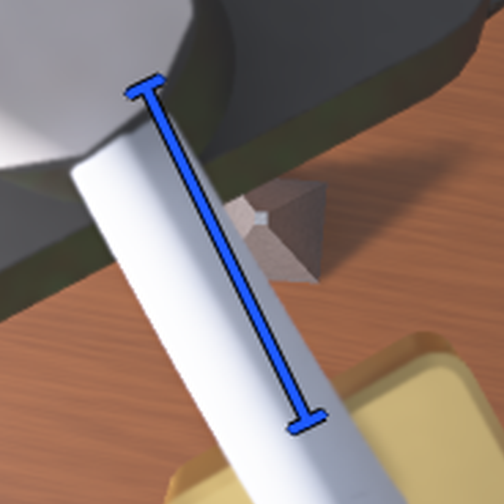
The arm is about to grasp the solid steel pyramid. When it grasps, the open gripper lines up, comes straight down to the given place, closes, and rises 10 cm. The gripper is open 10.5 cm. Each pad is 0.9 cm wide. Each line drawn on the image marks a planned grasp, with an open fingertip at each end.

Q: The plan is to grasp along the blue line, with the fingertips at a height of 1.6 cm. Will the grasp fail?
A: Yes.
